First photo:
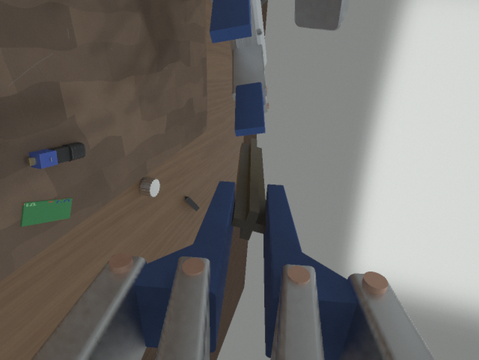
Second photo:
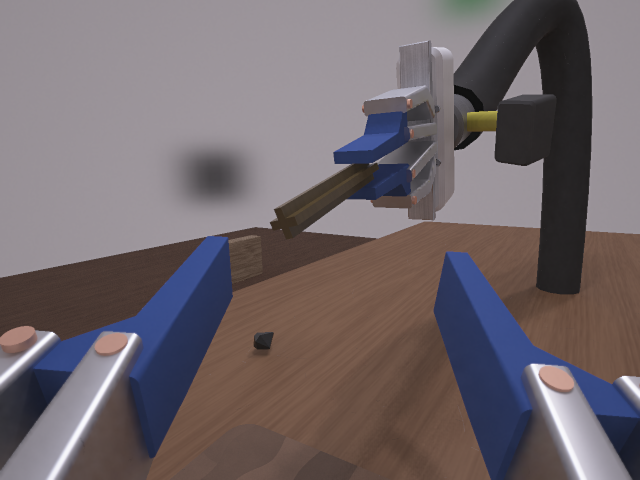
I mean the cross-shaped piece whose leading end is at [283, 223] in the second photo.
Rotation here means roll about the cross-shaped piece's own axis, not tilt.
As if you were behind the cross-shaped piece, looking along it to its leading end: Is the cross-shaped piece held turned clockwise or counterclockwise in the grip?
Clockwise
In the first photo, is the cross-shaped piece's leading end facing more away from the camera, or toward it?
Away
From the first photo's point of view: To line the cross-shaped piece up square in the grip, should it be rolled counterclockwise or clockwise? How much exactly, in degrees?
14° counterclockwise
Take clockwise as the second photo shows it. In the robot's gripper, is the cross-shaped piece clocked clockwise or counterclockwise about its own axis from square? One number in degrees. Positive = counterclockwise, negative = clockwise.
14
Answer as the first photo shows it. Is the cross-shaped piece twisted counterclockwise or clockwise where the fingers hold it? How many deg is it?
14° clockwise
